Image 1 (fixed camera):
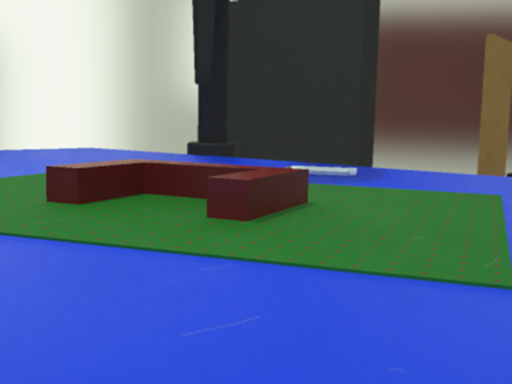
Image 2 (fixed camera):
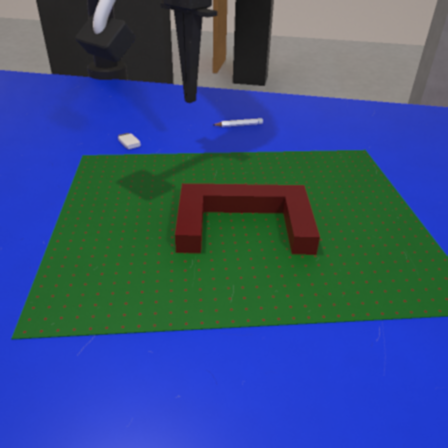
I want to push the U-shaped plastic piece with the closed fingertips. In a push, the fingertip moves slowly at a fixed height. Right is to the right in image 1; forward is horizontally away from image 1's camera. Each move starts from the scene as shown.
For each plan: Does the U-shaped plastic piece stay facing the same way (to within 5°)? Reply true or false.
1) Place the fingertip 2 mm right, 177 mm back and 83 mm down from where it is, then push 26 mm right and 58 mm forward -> true
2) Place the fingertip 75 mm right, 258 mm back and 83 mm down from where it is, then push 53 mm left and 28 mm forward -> false
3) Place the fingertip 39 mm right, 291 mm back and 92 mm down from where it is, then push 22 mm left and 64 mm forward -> true
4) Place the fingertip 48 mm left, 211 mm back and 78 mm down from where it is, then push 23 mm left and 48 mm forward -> false
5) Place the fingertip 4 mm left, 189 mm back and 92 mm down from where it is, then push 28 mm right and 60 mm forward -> true
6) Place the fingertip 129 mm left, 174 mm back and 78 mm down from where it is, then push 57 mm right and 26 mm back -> false
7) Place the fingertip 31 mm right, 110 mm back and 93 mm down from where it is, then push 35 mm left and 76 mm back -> true
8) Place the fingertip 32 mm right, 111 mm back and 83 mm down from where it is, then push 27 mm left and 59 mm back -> true
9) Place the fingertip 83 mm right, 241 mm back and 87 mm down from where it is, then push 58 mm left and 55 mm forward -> true
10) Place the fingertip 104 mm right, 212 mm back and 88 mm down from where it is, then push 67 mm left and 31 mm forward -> true
